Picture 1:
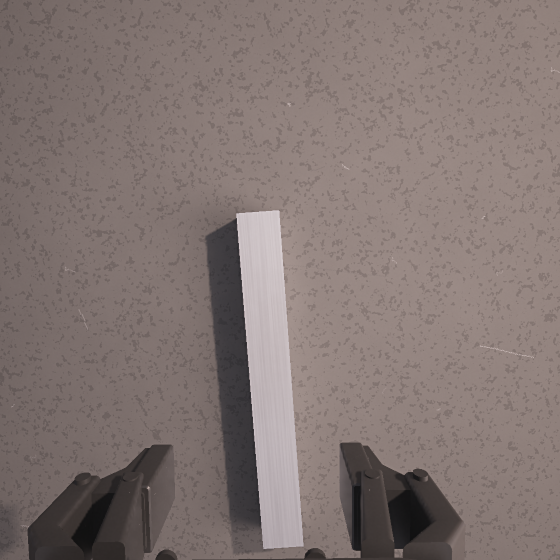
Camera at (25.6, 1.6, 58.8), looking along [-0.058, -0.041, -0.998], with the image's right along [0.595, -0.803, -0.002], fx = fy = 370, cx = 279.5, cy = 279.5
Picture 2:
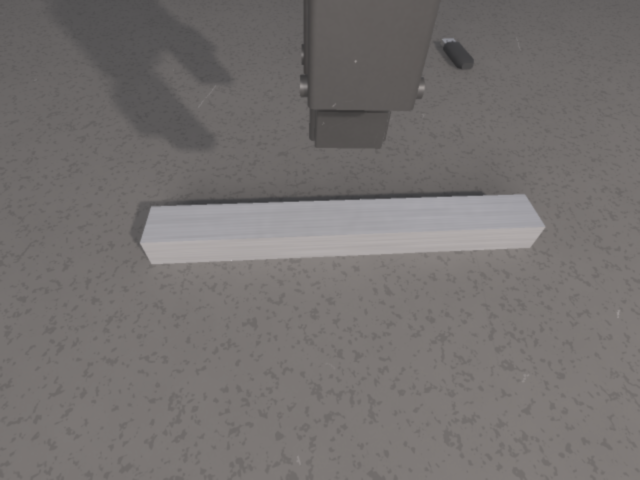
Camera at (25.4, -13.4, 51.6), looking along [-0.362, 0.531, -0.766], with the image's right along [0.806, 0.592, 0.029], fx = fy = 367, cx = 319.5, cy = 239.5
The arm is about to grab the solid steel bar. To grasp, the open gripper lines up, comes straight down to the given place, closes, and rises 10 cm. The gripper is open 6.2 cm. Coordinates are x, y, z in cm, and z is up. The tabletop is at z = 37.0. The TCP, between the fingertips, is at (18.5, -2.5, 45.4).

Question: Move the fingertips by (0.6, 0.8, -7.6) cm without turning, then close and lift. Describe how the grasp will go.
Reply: It's held firmly, and lifts cleanly.

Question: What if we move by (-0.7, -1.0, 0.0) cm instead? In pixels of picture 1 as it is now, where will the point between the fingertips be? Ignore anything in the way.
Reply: (267, 499)

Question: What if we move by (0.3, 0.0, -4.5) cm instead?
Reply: (266, 412)

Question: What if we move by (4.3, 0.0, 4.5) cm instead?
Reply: (347, 441)
